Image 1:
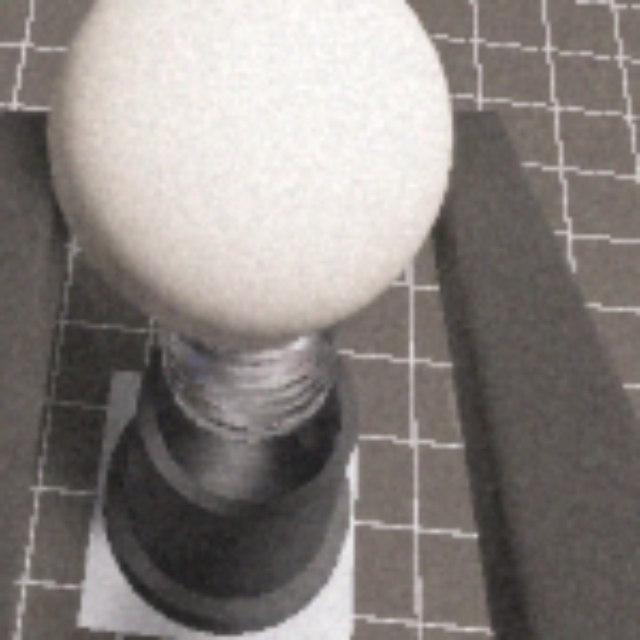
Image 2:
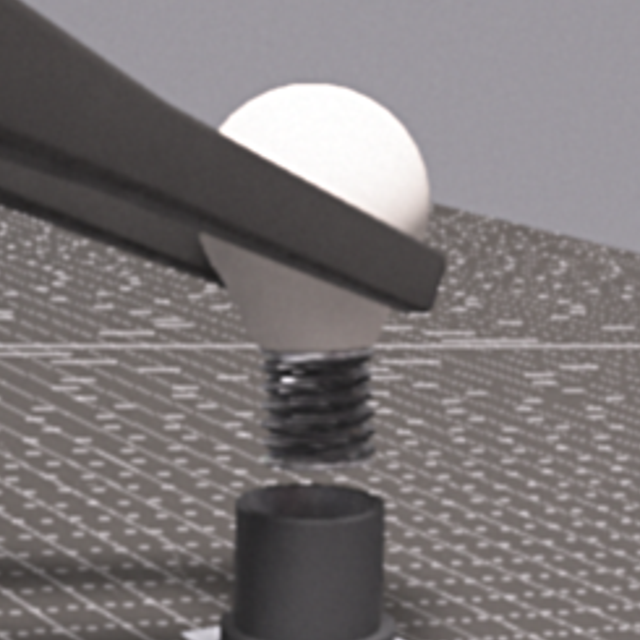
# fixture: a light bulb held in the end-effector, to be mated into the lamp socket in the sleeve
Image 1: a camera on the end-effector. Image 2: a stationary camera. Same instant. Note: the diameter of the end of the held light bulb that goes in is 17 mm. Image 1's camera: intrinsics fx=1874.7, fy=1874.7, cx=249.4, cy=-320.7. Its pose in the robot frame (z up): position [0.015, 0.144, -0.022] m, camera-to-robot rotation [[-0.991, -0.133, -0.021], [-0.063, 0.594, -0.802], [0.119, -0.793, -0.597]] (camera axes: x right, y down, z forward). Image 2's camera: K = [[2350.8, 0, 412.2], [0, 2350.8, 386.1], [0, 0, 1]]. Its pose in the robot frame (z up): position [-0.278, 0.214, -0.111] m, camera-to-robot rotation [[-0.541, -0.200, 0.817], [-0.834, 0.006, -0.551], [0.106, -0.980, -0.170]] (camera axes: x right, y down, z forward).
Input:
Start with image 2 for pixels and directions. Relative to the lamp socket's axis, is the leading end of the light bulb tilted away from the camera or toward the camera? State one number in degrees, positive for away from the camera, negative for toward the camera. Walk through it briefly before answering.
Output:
If it were straight, the light bulb would be seen about 76° from end-on
It's seen about 81° from end-on
Its rear end leans 81 - 76 = 5° away from the camera, so its leading end points toward the camera
So: -5

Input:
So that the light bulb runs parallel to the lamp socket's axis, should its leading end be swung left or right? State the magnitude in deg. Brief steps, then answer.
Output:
Leading end at (319, 462)
50 mm back along its center line: (309, 112)
If it were straight, that would be at (328, 114)
The difference has a component of 19.1 px left
At about 7.15 px/mm, that's 19.1 / 7.15 = 2.7 mm
Its rear end leans asin(2.7 / 50) = 3° that way, so its leading end points right
So: left, 3 degrees

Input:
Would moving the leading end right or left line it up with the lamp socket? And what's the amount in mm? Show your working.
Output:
Leading end at (319, 462), lamp socket at (310, 502)
Gap along the axis ≈ 5.6 mm
Pushed straight in, it lands at (318, 500)
Its miss has a component of 8.0 px right
Scale that way ≈ 6.96 px/mm
Offset = 8.0 / 6.96 = 1.1 mm
So: left, 1.1 mm

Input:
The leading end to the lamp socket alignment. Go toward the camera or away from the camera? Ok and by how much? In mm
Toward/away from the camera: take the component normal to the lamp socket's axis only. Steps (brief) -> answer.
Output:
Image 2: leading end at (319, 462), lamp socket at (310, 502)
Image 1: leading end at (250, 361), lamp socket at (248, 407)
Let g be the gap along the axis, d the offset away from image 2's camera, and s the offset to the right in image 2
s ≈ 1.2 mm
In image 2 it looks 5.8 mm out along the axis: 0.96 g + 0.27 d = 5.8
In image 1 it looks -0.9 mm across the axis (right is positive): -0.92 d + 0.38 s = -0.9
Solving: g = 5.6 mm, d = 1.5 mm
So: toward, 1.5 mm

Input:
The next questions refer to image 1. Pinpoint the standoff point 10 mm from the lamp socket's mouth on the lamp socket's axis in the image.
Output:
(261, 356)

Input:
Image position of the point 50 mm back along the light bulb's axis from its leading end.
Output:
(250, 32)

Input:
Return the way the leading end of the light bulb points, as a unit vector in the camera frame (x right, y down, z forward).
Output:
[0.00, 0.75, 0.66]

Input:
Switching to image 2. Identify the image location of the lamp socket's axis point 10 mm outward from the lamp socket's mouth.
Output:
(312, 435)

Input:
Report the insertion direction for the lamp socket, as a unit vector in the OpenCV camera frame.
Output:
[-0.03, 0.98, 0.22]

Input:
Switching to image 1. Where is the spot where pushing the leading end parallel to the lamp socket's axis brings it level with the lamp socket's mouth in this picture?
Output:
(243, 390)
